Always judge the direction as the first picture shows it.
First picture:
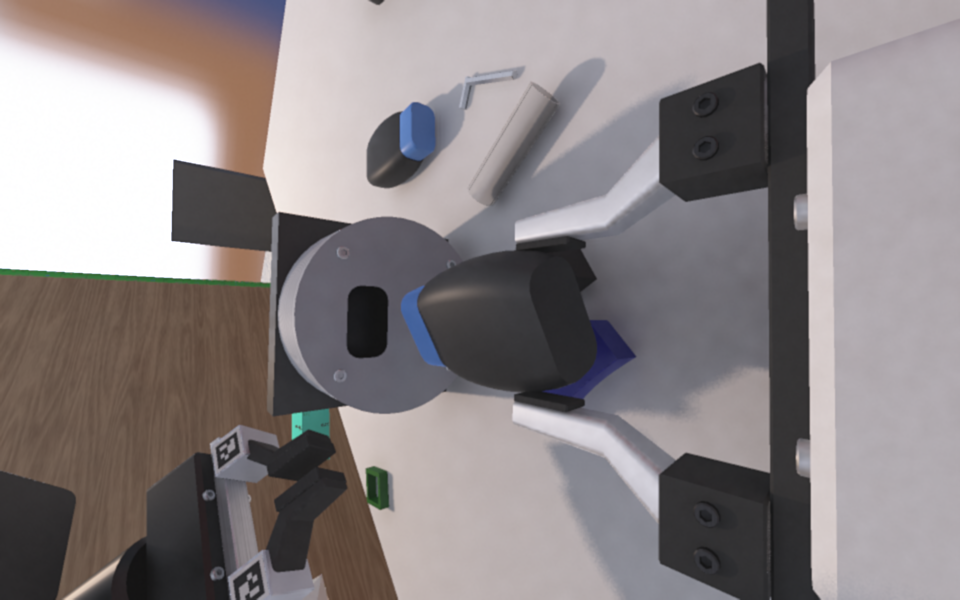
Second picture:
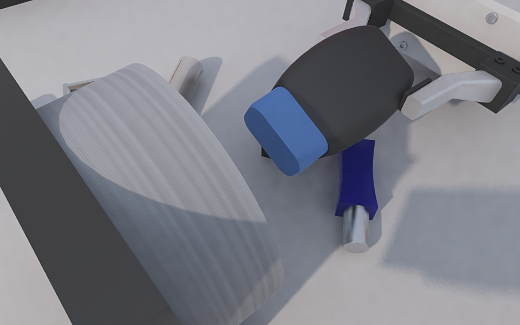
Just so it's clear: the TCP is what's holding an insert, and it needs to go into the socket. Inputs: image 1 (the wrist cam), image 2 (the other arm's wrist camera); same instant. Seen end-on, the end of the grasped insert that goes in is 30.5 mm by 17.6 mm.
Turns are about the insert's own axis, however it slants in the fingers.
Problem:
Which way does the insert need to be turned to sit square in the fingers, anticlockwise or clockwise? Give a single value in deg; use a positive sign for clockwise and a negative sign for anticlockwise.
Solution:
+26

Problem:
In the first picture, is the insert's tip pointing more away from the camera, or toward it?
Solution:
Away

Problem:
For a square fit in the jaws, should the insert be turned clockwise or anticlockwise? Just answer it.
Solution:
Clockwise
